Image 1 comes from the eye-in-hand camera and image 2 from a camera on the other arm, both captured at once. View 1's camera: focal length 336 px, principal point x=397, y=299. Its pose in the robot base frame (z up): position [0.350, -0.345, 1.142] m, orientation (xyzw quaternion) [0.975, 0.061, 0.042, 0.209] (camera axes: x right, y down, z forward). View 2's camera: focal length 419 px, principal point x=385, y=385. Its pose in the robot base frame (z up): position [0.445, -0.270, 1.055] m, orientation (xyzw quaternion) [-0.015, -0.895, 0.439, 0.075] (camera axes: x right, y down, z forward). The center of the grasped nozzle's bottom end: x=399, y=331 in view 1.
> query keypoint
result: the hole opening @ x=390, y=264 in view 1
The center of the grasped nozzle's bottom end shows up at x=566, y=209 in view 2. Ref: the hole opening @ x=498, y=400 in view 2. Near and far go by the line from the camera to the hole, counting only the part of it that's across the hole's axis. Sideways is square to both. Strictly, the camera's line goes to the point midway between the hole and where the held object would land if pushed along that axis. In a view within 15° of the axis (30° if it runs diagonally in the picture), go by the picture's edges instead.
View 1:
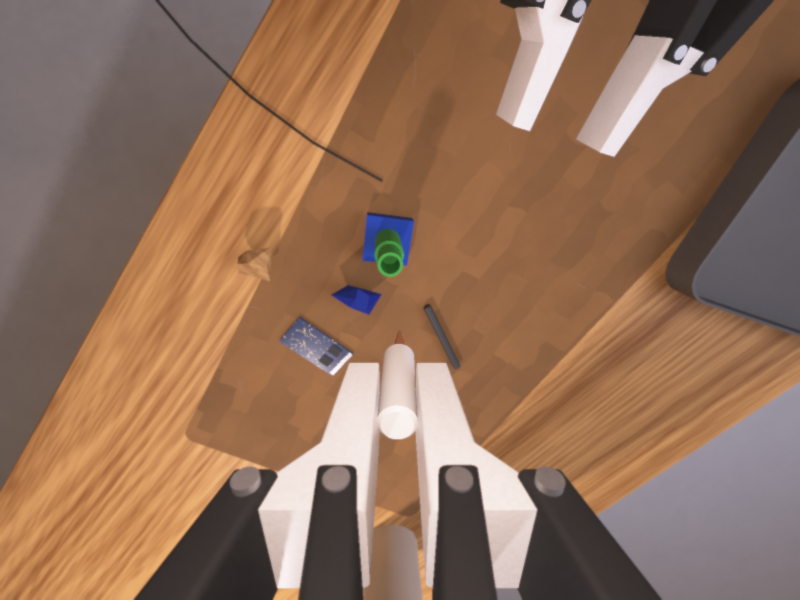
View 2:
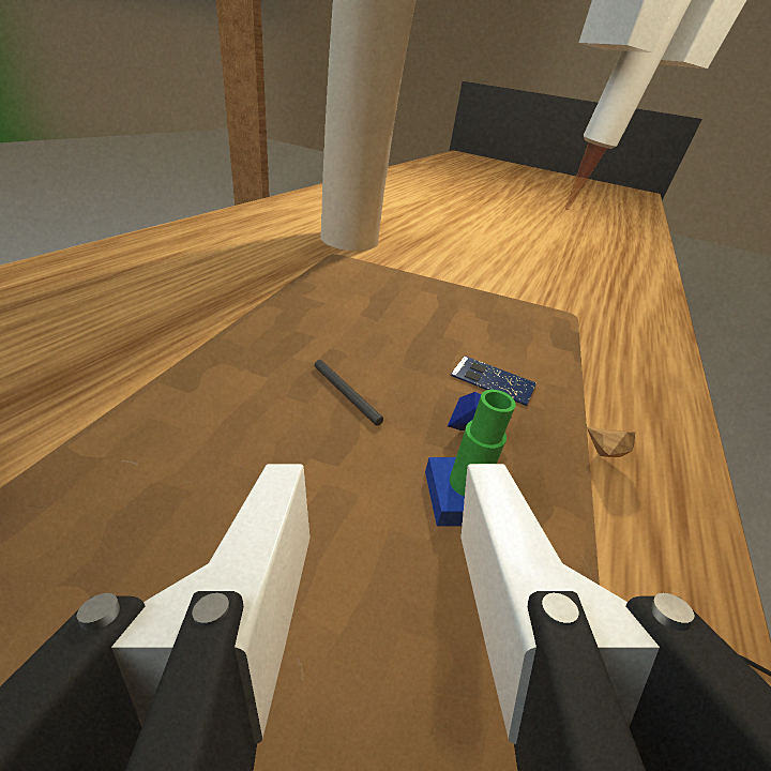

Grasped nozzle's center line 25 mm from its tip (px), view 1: x=398, y=363
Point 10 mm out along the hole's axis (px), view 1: x=390, y=270
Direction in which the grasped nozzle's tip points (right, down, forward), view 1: [0.02, -0.34, 0.94]
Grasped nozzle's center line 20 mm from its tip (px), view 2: x=598, y=143
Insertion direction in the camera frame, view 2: [-0.12, 0.79, 0.60]
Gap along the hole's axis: 83.6 mm
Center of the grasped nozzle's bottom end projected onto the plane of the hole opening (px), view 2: x=496, y=400
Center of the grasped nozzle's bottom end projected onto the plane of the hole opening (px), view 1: x=391, y=265
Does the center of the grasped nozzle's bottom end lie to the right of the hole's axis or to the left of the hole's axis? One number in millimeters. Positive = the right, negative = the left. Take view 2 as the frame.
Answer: -0.7
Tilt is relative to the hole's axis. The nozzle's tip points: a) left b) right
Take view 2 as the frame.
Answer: a
